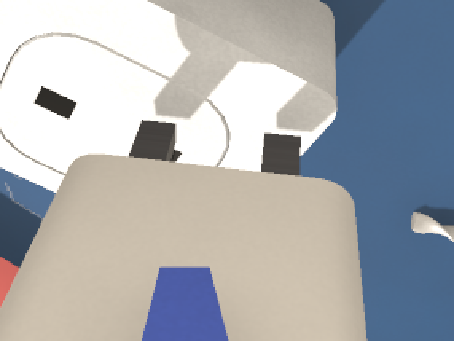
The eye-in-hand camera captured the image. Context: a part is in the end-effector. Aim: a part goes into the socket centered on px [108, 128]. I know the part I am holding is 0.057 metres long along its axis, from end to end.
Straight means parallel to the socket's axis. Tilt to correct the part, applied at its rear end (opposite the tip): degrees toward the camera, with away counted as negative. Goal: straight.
-7°
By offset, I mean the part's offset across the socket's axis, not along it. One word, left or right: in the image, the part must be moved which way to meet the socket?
left
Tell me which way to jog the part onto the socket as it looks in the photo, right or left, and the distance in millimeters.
Left, 20 millimeters
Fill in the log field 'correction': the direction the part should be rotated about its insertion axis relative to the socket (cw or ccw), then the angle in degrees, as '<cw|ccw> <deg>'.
cw 27
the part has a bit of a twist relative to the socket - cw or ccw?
ccw
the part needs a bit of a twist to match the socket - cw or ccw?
cw
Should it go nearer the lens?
No
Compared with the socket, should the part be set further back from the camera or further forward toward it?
Further back
